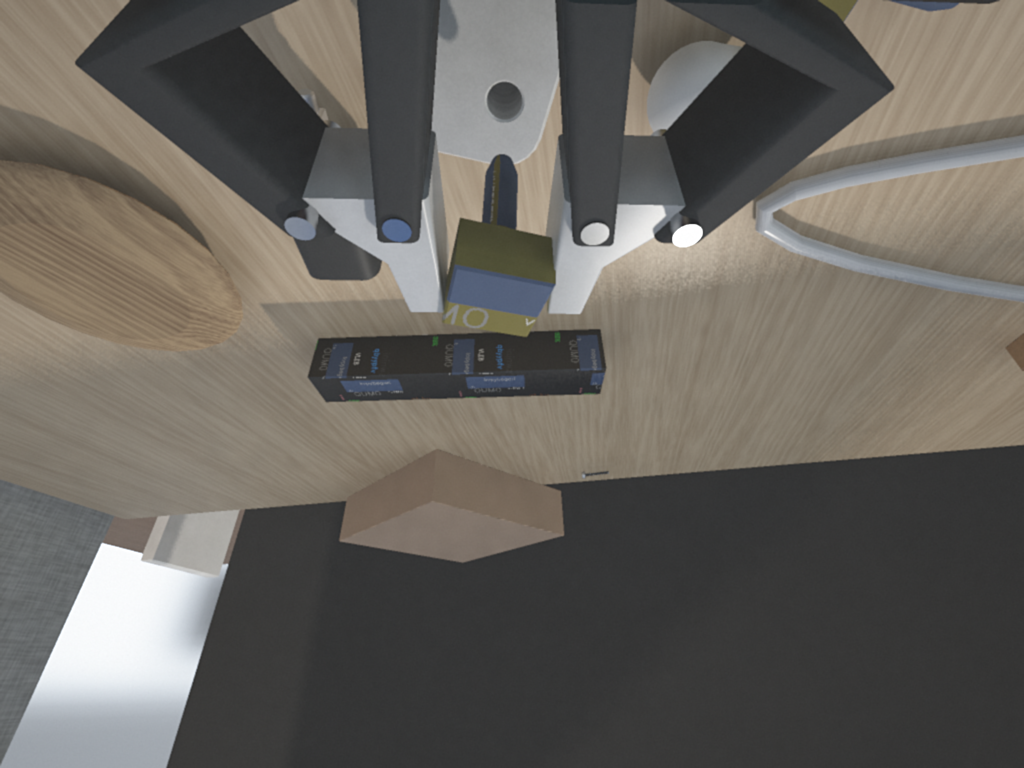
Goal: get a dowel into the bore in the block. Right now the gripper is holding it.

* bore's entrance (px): x=504, y=102
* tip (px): x=502, y=163
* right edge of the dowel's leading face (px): x=513, y=163
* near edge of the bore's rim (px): x=504, y=82
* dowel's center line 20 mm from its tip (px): x=499, y=226
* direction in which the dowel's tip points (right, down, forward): [0.03, -0.90, 0.44]
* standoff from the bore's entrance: 17.6 mm
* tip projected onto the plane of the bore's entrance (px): x=502, y=123

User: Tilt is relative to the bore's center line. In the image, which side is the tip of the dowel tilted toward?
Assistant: Right

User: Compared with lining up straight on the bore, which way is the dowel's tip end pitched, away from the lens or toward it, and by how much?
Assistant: Toward the lens, 7°

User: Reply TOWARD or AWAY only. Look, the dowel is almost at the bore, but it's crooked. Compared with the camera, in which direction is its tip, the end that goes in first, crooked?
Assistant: TOWARD

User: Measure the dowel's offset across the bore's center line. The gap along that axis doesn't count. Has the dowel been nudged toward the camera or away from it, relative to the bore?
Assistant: Away from it

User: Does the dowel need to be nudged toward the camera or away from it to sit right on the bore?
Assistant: Toward it
